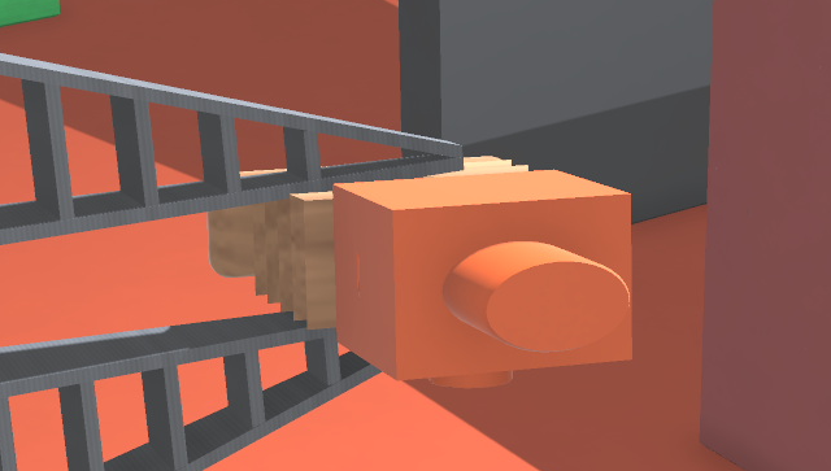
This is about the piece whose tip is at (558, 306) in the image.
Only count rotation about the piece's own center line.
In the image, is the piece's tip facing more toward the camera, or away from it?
Toward

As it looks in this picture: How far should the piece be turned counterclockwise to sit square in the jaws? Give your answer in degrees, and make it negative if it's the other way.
+4

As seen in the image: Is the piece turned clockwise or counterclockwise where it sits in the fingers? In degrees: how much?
Clockwise, 4°
